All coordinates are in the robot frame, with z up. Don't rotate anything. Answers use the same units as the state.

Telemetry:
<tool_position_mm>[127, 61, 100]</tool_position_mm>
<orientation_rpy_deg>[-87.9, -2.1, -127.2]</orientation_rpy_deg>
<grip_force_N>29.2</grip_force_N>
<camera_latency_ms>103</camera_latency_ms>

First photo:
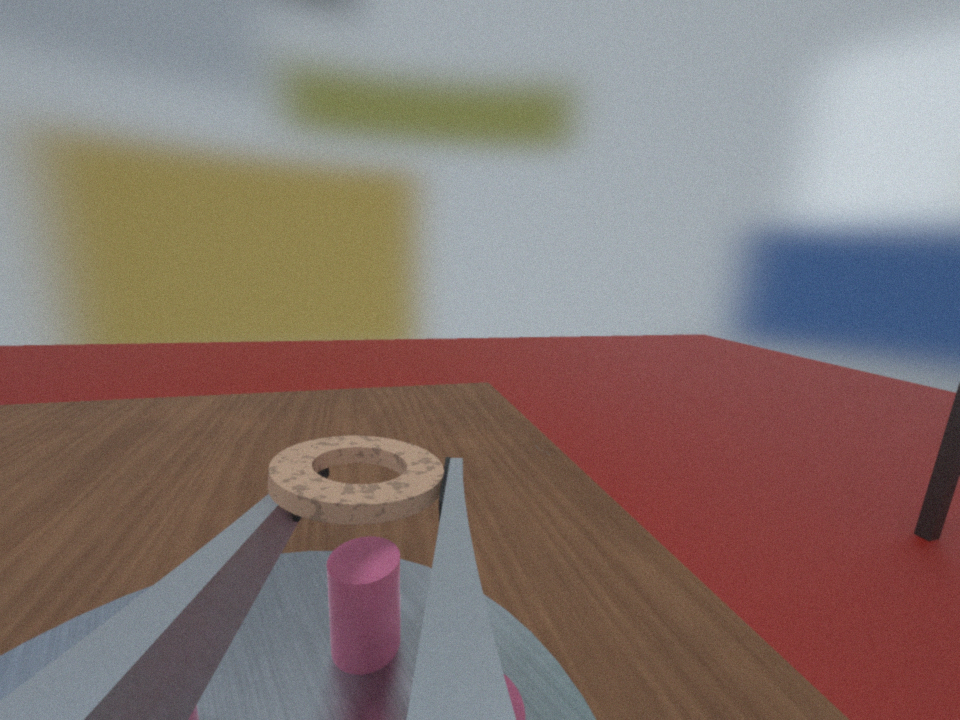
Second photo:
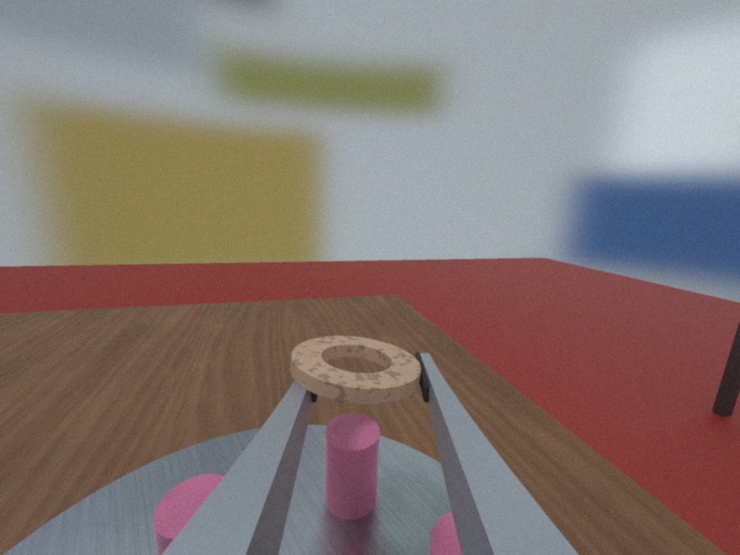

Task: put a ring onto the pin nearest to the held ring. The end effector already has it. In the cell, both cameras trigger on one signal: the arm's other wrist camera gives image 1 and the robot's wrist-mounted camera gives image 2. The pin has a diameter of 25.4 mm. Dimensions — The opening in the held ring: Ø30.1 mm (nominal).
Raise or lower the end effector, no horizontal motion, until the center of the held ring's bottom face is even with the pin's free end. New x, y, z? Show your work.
Now at [127, 61, 100]
Move by [0, 0, -33]
x: 127 + 0 = 127
y: 61 + 0 = 61
z: 100 - 33 = 67
Final answer: [127, 61, 67]
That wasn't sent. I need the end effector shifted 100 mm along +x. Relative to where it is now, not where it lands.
[100, 0, 0]
